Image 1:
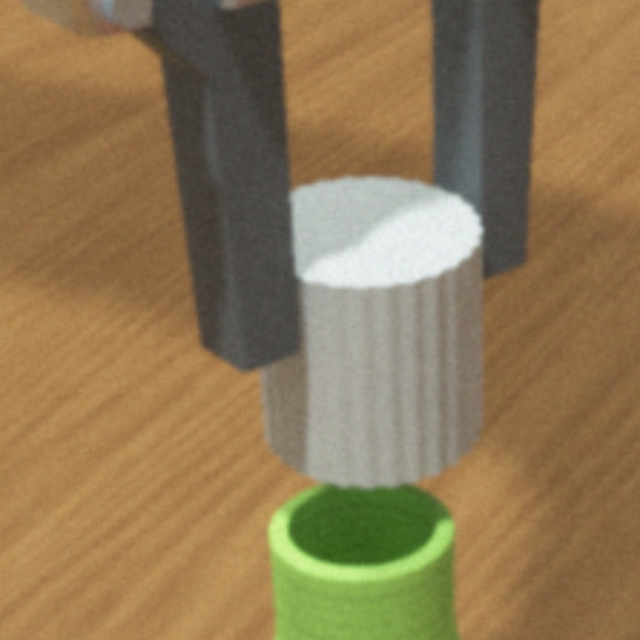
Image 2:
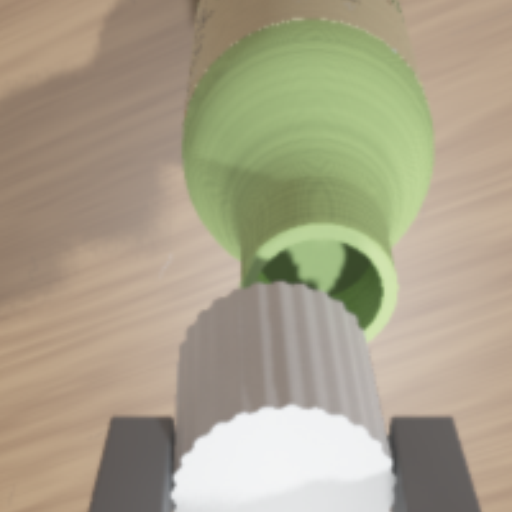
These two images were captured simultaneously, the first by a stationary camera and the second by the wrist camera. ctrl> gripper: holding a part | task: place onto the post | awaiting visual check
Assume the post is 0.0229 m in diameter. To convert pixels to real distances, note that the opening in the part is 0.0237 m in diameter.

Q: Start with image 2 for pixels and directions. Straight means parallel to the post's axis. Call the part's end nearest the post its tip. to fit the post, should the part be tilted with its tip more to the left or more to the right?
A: right
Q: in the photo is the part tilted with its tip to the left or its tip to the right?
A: left
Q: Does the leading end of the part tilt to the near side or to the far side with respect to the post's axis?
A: Far side
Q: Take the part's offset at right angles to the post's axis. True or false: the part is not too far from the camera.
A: False
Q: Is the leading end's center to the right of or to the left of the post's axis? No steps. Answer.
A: Left
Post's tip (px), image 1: x=362, y=524
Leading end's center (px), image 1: x=373, y=425
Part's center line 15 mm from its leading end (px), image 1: x=369, y=323
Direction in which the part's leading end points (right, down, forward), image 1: [-0.04, 0.83, 0.56]
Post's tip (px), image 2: x=318, y=296
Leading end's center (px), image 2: x=273, y=366
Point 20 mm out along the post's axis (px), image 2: x=325, y=380
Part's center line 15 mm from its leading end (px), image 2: x=279, y=431
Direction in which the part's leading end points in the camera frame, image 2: [-0.03, -0.65, 0.76]
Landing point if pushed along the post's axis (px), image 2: x=272, y=328
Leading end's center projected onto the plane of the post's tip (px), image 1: x=375, y=487
